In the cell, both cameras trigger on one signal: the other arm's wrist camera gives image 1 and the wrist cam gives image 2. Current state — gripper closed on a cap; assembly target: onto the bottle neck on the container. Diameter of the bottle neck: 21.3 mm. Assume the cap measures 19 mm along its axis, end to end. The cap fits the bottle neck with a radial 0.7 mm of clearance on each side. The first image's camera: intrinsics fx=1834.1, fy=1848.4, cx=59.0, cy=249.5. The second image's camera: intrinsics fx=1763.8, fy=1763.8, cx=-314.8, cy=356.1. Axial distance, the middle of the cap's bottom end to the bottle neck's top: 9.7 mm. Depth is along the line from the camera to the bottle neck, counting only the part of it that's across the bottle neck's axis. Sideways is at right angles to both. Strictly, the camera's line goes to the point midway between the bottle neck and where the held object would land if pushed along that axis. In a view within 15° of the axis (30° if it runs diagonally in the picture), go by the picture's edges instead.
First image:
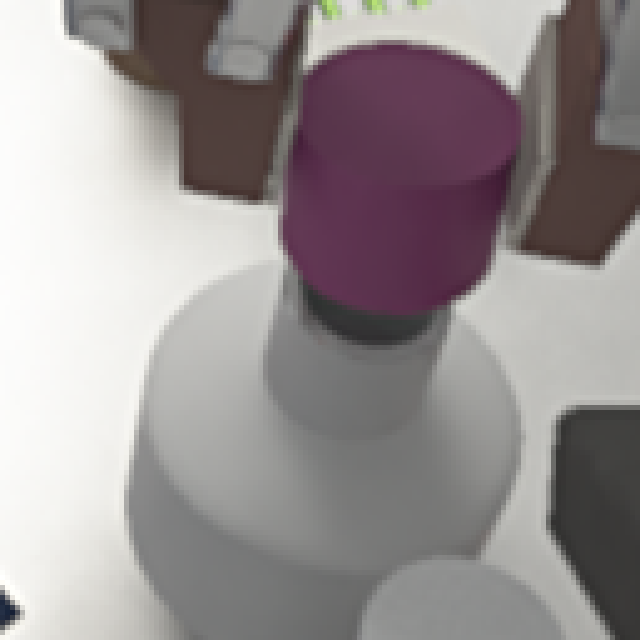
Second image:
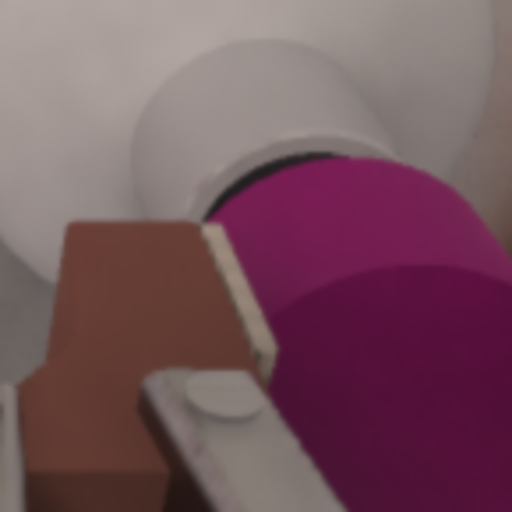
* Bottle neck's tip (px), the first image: (369, 289)
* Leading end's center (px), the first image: (385, 238)
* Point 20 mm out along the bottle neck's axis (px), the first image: (403, 181)
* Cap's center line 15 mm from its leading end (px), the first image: (402, 140)
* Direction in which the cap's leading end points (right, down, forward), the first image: [0.00, 0.72, 0.69]
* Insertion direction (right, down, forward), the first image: [-0.06, 0.63, 0.78]
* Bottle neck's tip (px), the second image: (297, 242)
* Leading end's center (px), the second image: (331, 303)
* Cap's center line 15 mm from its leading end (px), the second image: (377, 396)
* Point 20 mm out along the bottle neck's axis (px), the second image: (369, 381)
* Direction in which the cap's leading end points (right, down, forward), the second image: [0.09, -0.48, 0.87]
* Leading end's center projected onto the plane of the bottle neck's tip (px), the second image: (298, 240)
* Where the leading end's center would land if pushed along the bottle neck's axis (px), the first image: (370, 288)
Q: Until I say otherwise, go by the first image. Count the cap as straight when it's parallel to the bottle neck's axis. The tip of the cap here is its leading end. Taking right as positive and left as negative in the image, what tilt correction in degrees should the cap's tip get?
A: -6°
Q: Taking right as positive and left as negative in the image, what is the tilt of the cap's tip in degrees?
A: 6°
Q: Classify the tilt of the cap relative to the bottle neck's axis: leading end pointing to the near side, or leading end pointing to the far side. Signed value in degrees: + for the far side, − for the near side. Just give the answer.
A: -6
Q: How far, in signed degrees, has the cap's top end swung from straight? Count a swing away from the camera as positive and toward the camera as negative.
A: +6°
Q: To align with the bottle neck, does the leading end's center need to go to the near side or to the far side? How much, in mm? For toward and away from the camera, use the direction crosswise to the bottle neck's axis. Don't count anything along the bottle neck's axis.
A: Near side, 0.2 mm
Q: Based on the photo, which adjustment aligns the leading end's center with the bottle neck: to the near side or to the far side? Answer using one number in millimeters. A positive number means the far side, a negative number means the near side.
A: -0.2
